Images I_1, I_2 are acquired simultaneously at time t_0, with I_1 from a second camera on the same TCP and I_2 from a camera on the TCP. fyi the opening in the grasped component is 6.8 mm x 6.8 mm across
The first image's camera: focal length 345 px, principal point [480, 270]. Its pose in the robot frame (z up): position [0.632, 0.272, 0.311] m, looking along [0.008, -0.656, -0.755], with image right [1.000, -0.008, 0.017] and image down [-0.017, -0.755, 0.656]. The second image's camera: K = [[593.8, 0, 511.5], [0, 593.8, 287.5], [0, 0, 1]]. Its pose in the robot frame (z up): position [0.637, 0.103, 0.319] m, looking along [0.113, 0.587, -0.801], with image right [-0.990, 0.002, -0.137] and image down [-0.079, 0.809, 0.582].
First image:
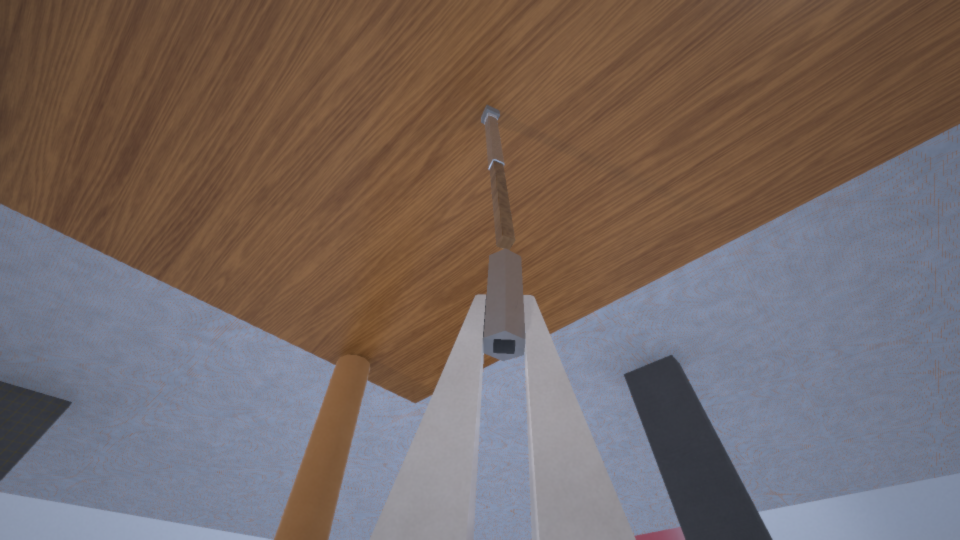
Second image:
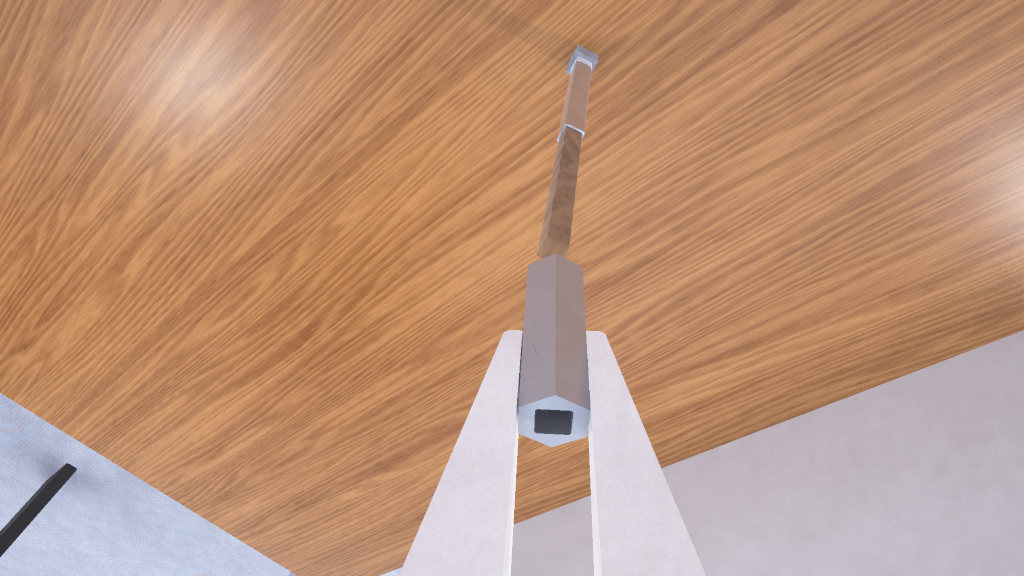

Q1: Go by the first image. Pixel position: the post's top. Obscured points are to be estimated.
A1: [505, 244]
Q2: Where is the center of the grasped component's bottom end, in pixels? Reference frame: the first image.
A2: [504, 262]
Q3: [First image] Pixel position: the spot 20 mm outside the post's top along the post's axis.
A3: [509, 275]
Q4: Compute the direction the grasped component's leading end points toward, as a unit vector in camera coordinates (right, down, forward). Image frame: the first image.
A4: [0.06, -0.62, 0.78]
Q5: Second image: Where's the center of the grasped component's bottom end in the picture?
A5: [554, 277]
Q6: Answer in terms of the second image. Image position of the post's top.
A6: [552, 252]
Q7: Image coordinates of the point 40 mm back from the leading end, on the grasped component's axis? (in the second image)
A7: [553, 411]
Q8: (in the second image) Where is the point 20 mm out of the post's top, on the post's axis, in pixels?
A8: [545, 300]
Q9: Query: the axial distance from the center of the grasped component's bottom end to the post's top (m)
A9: 0.012 m
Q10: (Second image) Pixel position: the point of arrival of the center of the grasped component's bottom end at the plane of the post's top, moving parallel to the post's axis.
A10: [558, 251]
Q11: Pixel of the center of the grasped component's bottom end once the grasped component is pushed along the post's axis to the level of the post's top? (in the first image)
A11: [502, 245]
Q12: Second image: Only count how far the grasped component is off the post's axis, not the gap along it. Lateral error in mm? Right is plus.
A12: 1 mm
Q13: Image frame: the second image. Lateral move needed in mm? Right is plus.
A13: -1 mm
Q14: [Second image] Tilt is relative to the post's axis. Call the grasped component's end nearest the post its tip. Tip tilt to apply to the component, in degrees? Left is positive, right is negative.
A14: -5°
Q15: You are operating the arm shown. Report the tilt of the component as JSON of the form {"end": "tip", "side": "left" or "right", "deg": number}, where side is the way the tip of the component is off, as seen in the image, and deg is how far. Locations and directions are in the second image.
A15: {"end": "tip", "side": "left", "deg": 5}
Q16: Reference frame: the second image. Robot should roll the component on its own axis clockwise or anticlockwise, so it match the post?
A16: clockwise
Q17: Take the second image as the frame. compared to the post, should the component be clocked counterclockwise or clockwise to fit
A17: clockwise
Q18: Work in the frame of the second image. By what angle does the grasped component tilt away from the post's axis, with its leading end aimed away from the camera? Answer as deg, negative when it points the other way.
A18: -2
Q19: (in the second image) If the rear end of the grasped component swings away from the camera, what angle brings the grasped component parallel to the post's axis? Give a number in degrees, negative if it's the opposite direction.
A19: -2
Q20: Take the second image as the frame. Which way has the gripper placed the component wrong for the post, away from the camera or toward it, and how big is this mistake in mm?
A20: Toward the camera, 1 mm.
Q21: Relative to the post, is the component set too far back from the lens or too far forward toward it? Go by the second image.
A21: Too far forward toward the lens, 1 mm.
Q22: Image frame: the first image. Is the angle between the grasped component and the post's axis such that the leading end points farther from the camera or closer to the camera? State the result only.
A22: farther
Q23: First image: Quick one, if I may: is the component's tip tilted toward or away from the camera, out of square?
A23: Away
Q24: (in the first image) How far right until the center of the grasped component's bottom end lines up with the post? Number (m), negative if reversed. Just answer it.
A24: 0.001
